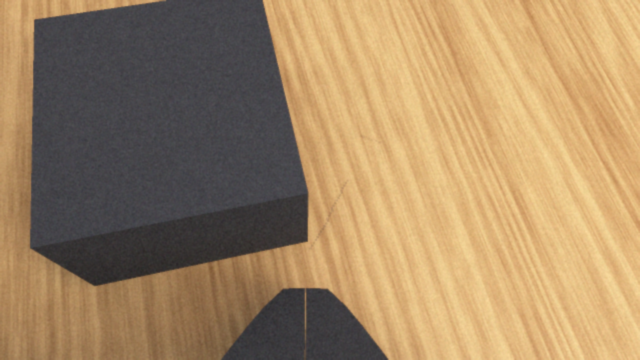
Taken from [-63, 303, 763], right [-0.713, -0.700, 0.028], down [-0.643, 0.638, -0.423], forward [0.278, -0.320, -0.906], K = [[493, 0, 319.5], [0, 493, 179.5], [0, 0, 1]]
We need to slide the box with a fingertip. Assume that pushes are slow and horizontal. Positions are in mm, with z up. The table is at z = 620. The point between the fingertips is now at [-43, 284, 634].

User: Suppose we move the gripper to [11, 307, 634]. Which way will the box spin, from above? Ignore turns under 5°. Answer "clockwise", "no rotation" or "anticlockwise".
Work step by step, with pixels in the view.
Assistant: The push goes from [305, 294] to [105, 213].
In the view, it goes mostly left.
The center of mass is at [177, 135]. Projected to the push's height, it's at [180, 142].
The push's line passes below the center of mass.
Pushing left, below the center of mass, turns it clockwise.
Answer: clockwise

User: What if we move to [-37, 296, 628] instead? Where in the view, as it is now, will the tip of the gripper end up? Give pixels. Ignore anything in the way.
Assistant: [256, 316]

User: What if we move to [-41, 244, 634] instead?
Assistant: [399, 189]

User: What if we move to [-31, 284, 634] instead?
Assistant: [273, 262]

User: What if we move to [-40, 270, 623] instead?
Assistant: [331, 258]

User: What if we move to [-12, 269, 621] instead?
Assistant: [268, 196]
